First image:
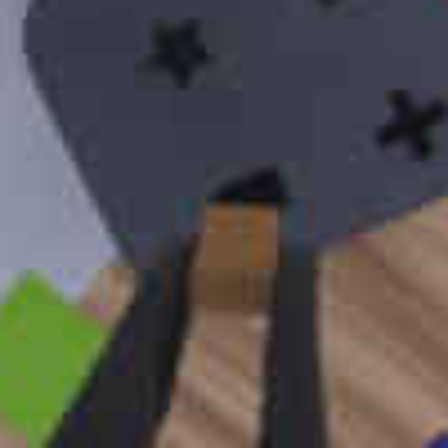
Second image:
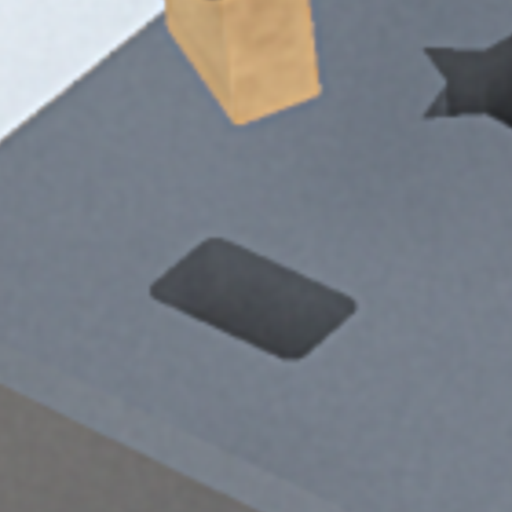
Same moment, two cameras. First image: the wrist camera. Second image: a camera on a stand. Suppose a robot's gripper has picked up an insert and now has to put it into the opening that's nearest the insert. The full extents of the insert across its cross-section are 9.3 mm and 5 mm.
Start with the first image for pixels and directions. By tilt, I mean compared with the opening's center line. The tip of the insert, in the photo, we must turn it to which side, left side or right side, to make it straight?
right
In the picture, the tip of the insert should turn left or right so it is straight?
right
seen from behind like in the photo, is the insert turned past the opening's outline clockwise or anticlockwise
clockwise
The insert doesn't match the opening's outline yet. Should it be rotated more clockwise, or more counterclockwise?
It should be rotated more counterclockwise.
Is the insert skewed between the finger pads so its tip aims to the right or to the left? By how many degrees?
2° left
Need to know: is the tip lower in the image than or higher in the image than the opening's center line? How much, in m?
0.0000 m
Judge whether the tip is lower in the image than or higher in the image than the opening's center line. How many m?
0.0000 m
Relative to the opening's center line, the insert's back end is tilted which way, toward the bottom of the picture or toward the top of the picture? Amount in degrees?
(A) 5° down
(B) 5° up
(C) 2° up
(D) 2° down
A
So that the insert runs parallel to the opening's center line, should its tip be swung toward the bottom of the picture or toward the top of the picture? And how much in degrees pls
5° down
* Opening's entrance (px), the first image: (250, 198)
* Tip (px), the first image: (242, 224)
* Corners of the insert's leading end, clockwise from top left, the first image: (207, 204), (279, 208), (277, 244), (206, 240)
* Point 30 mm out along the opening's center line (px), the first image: (232, 249)
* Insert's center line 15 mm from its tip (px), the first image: (236, 263)
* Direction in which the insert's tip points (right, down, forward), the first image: [-0.01, -0.20, 0.98]
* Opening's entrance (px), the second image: (253, 298)
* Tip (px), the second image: (243, 59)
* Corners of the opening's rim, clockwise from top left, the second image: (141, 293), (212, 232), (365, 303), (295, 366)
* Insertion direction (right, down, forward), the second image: [0.00, 0.82, 0.57]
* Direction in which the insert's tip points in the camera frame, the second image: [0.06, 0.78, 0.63]
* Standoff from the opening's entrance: 0.0166 m
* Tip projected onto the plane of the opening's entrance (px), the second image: (254, 300)
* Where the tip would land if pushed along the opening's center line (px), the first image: (251, 198)
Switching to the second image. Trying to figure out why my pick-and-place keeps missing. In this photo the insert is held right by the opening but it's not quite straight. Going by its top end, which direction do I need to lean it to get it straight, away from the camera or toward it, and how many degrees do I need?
Away from the camera, 4°
